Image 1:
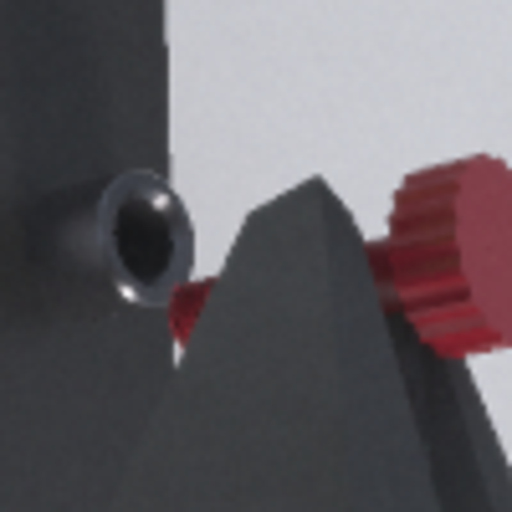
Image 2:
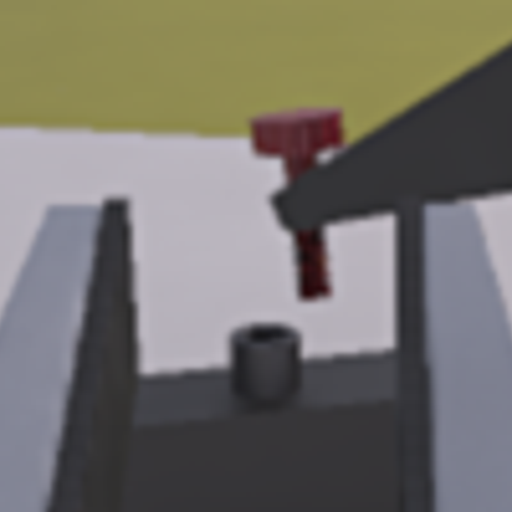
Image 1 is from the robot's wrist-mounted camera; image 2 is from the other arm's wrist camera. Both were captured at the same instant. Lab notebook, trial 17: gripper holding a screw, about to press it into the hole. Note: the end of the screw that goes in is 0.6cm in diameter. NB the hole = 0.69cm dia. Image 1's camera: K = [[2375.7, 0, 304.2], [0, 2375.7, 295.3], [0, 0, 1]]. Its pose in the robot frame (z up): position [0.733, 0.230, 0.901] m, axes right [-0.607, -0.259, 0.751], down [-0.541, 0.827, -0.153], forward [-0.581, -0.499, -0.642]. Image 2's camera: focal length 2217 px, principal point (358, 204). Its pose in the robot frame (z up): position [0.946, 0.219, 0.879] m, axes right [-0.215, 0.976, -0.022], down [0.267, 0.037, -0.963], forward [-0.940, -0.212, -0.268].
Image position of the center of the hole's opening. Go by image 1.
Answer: (150, 237)

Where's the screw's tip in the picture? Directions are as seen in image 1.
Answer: (188, 319)

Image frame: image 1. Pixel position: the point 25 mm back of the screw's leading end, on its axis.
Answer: (459, 258)

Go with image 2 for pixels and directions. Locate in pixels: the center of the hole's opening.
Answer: (264, 333)

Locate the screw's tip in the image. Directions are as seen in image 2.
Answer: (315, 297)

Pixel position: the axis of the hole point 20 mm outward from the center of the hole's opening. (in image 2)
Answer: (260, 210)

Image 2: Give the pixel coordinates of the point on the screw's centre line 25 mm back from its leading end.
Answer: (298, 138)

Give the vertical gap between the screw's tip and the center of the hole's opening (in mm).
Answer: 6 mm

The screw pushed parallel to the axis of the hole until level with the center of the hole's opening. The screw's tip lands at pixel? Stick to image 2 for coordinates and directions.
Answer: (315, 331)

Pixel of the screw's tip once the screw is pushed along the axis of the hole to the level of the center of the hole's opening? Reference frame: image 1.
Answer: (138, 329)

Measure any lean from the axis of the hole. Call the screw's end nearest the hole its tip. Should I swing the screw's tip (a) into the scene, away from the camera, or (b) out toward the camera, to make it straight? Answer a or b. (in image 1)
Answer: a

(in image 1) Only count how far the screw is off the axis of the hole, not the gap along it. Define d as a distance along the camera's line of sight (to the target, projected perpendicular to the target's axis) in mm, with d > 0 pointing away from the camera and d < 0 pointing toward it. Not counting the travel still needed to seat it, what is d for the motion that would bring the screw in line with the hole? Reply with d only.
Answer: 4

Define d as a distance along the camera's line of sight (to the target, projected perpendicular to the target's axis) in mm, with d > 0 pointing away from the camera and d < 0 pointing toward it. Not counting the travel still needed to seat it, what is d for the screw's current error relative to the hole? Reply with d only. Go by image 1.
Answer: -4

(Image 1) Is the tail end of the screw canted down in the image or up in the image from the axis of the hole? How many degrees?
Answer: Up, 1 degree

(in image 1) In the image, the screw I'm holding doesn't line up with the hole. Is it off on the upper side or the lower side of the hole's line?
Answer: lower

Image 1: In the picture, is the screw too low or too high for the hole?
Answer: It's too low in the picture.

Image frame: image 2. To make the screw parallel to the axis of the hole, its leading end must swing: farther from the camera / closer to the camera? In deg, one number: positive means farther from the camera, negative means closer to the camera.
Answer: +7

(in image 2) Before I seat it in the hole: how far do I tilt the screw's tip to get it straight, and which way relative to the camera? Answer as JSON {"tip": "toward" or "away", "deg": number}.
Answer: {"tip": "away", "deg": 7}
